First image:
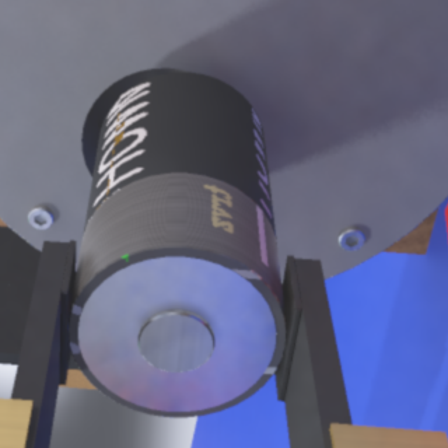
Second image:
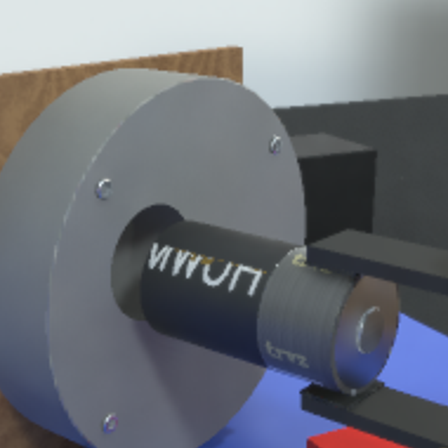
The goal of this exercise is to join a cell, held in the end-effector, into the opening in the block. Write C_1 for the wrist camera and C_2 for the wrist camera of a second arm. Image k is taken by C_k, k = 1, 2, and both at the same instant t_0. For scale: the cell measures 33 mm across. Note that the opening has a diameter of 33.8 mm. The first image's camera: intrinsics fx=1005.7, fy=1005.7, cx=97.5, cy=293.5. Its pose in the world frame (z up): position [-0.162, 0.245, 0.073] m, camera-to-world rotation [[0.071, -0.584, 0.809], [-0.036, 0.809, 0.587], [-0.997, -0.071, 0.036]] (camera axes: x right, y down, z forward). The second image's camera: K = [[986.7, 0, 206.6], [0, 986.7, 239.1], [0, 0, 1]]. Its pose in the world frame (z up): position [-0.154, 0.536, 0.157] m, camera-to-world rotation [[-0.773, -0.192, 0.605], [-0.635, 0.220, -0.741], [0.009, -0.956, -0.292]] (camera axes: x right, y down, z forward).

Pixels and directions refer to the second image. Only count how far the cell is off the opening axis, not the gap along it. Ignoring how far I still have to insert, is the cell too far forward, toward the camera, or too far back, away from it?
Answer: It's too far back.

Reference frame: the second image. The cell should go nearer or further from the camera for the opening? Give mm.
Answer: Nearer, 4.3 mm.

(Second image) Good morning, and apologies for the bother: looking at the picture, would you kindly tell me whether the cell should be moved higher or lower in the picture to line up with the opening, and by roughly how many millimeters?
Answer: Higher, by 2.0 mm

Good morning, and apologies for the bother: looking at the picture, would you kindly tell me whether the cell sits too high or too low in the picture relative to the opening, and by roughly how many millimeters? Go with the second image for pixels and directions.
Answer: Too low, by 2.0 mm
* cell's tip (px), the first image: [181, 148]
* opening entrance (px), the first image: [162, 144]
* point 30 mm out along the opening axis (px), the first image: [159, 220]
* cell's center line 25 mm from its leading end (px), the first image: [179, 214]
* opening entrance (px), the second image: [152, 262]
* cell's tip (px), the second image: [179, 277]
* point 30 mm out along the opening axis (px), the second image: [237, 286]
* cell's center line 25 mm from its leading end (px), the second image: [250, 297]
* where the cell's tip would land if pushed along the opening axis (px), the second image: [160, 272]
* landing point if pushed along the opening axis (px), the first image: [181, 132]
